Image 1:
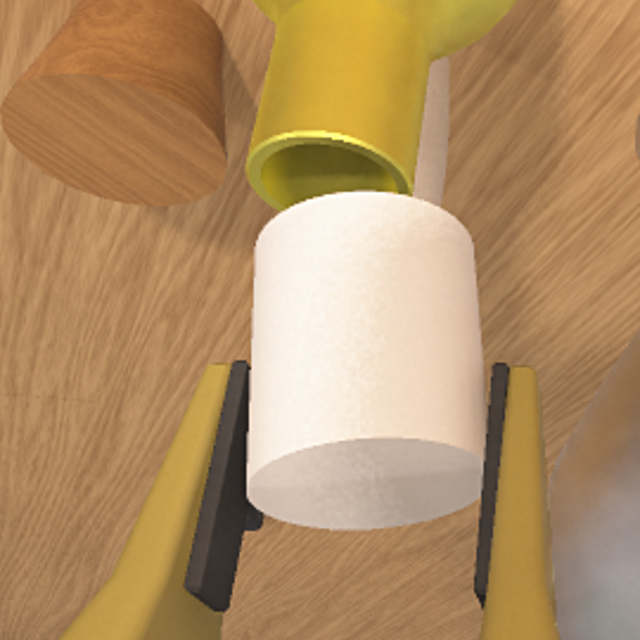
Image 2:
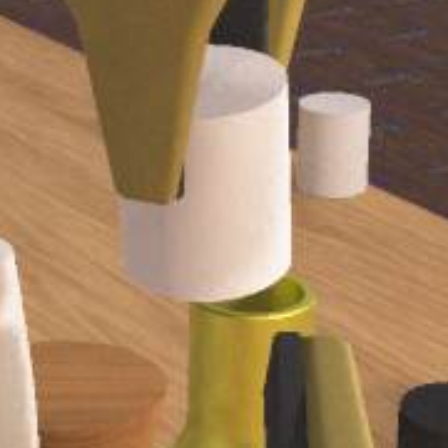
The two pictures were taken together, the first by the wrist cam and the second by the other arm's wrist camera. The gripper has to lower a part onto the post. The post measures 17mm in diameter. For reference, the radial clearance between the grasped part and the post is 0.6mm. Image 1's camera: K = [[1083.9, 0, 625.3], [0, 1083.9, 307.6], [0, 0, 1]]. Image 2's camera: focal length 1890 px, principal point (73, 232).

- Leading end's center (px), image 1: (366, 253)
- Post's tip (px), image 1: (329, 185)
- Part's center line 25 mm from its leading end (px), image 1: (372, 473)
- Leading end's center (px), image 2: (207, 259)
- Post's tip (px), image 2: (252, 292)
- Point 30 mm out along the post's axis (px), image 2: (258, 79)
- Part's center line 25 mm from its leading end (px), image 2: (199, 90)
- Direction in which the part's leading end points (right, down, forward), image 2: [0.08, 0.87, 0.49]
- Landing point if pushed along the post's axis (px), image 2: (206, 293)
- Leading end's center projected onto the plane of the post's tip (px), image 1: (372, 214)

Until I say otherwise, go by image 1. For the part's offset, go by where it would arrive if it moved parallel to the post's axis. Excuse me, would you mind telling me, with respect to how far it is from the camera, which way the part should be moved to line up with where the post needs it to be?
Nearer the camera

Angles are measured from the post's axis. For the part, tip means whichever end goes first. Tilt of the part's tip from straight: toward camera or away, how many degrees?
Away, 3°

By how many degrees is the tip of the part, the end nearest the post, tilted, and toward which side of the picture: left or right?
8° to the left

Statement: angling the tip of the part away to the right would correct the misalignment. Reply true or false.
true

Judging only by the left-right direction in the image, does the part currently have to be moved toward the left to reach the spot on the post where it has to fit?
Yes

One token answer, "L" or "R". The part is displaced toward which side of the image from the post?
R

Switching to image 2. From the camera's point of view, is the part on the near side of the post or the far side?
The near side.

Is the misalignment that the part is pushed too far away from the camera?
No

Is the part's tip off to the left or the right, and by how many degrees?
The right, 3°

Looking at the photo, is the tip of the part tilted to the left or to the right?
To the right.
